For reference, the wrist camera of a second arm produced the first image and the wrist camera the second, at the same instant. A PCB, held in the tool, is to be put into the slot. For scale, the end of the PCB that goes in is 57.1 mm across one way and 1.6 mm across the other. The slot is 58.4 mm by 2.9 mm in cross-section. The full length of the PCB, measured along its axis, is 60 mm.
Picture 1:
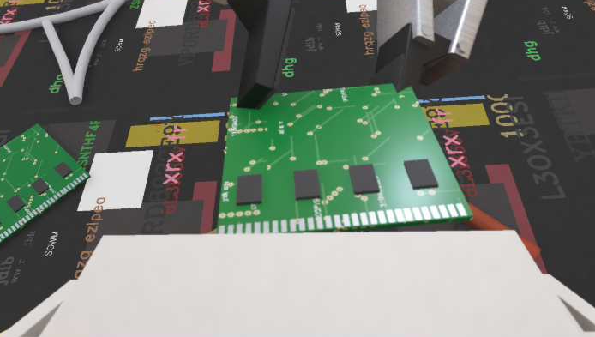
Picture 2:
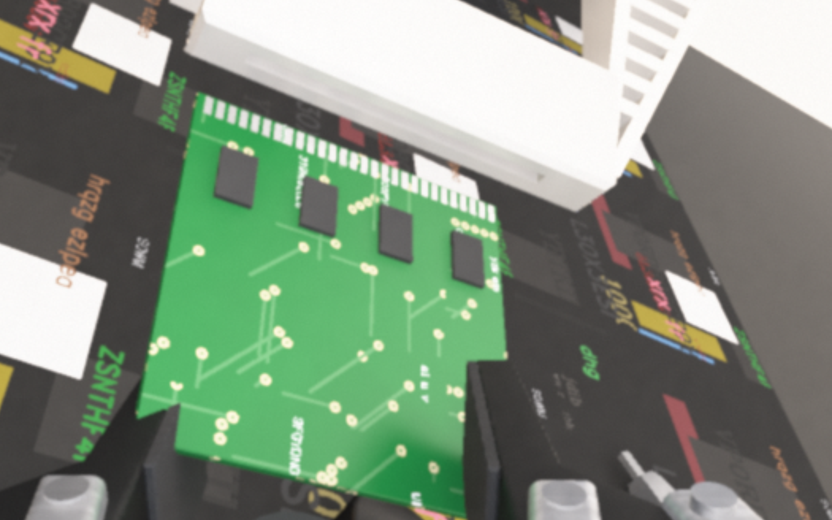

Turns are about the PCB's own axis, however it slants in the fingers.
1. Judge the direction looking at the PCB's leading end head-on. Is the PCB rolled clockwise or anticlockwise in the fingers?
Anticlockwise
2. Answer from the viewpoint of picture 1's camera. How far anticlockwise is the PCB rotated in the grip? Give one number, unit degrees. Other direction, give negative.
29
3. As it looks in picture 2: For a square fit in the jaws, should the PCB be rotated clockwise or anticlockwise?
Anticlockwise
